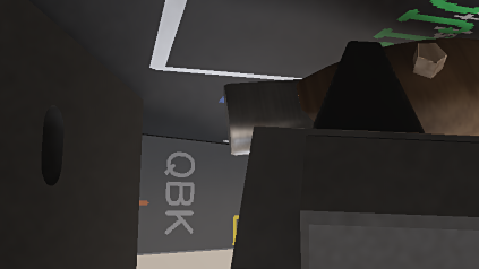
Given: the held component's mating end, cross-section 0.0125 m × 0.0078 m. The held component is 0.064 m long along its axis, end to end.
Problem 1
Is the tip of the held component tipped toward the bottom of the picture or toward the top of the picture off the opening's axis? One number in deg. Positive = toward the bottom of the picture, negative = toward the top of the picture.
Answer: 5
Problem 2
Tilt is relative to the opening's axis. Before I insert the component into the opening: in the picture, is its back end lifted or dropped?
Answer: Lifted
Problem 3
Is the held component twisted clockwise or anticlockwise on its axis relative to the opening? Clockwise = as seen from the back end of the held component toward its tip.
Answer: Clockwise
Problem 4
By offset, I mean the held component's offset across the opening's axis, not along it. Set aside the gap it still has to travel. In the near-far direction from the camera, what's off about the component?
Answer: It's too near the camera.
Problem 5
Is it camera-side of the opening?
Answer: Yes.
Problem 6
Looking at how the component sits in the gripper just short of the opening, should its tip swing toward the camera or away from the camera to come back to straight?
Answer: Its tip should swing 9° away from the camera.
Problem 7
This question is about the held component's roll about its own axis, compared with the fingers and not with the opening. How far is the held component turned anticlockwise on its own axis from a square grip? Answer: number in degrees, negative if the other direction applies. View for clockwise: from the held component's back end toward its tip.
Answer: 1
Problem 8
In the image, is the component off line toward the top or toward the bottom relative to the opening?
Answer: Toward the top
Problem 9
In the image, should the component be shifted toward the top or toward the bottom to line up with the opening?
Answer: Toward the bottom
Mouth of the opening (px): (53, 145)
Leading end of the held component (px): (227, 119)
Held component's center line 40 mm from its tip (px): (458, 100)
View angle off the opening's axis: 69°
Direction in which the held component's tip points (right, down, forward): [-0.96, 0.09, -0.28]
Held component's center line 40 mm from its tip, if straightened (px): (472, 119)
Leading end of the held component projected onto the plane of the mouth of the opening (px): (42, 119)
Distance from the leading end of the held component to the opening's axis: 6 mm
